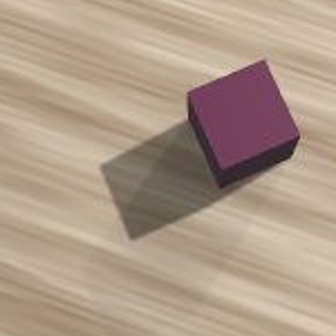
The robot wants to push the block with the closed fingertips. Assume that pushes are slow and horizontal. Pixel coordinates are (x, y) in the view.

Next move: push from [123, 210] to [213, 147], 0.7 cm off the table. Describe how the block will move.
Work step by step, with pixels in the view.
In the view, it goes mostly right.
The center of mass is at [241, 126]. Projected to the push's height, it's at [240, 133].
The push's line passes through the center of mass.
Pushing right, through the center of mass, slides it with almost no turn.
Answer: It slides along with almost no turn.
